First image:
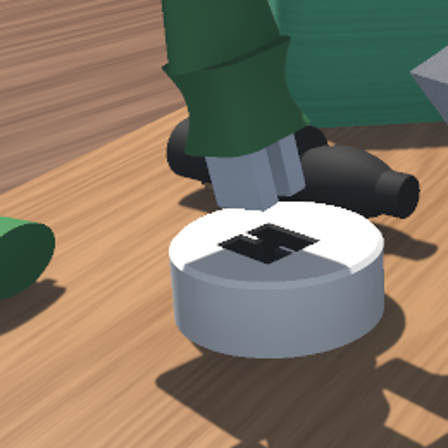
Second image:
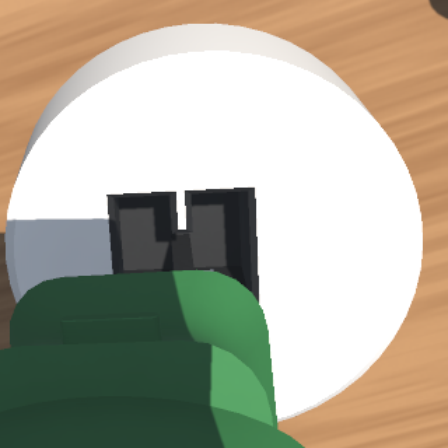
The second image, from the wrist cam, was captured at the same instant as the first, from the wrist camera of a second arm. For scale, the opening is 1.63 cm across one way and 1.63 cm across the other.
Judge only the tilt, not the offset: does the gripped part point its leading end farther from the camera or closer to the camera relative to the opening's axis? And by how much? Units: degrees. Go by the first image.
2 degrees closer

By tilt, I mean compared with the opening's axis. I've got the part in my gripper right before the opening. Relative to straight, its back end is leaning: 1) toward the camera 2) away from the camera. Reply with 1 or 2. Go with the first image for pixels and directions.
2
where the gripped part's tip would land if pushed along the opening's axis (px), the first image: (265, 251)

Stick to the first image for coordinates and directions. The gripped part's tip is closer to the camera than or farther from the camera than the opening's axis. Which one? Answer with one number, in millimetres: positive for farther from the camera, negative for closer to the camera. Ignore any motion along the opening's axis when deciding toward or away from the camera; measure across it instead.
-5.0

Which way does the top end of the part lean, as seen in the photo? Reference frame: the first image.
Left

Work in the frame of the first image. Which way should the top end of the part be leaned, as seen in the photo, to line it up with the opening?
Right

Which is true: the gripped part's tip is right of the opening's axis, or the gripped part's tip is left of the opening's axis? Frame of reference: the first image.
left

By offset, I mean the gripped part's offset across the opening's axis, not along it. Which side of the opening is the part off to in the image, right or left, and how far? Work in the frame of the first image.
Left, 0.8 mm
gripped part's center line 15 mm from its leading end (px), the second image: (140, 385)

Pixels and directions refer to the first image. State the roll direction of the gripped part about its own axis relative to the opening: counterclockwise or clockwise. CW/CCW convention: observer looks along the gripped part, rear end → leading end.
counterclockwise
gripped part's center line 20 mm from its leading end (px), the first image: (242, 115)
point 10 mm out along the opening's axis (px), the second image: (188, 294)
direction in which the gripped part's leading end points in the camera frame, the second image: [0.23, -0.13, 0.96]
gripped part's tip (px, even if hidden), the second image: (154, 333)
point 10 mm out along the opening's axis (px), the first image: (266, 203)
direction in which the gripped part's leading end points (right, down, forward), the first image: [0.19, 0.92, 0.34]
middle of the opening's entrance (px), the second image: (184, 258)
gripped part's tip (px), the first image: (262, 197)
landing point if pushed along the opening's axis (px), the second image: (152, 282)
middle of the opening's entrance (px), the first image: (268, 242)

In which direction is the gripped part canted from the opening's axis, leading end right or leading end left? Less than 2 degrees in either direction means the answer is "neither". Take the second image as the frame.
right

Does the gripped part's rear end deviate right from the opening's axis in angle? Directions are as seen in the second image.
no
